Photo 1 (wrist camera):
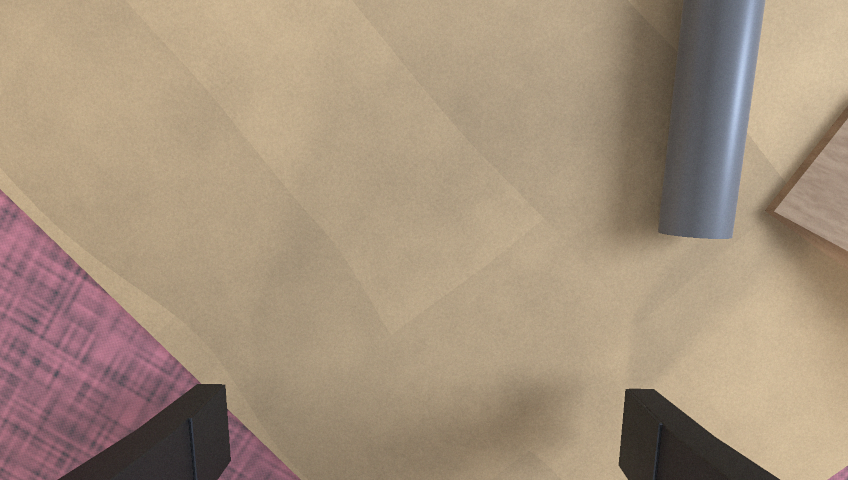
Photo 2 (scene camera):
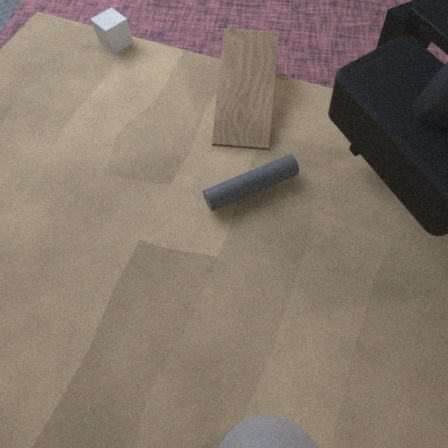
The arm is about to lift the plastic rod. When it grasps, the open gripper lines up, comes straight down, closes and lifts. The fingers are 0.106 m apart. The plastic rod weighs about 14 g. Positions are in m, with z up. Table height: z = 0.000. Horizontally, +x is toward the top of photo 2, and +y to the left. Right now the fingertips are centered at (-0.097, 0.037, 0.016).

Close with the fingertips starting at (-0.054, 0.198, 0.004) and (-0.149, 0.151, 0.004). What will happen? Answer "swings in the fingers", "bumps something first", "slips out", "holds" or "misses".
holds
